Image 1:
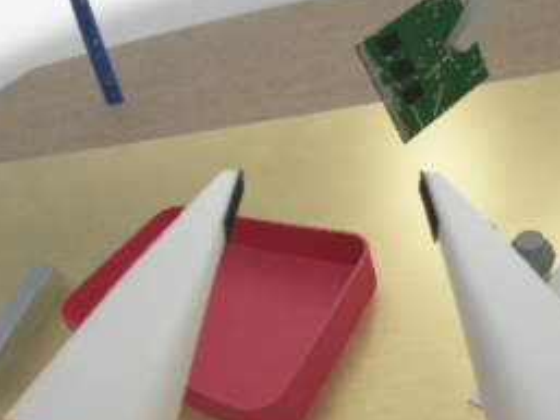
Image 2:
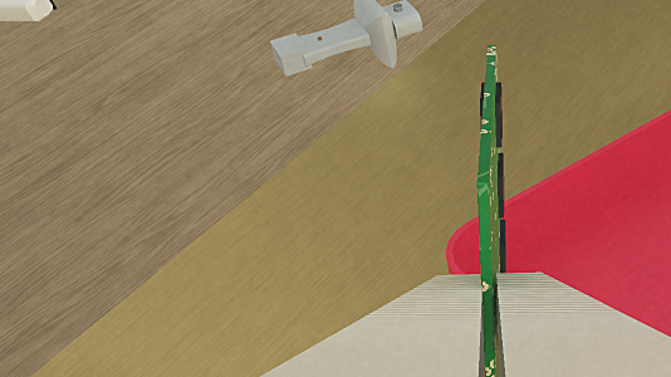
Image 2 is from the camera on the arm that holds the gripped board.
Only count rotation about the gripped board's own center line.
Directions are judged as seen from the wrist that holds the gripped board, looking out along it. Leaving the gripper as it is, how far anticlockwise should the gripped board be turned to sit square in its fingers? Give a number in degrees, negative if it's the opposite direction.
-1
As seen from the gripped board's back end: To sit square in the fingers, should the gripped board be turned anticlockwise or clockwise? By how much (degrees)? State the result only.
clockwise, 1 degree
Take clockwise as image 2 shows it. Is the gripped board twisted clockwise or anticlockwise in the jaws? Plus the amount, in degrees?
anticlockwise, 1 degree
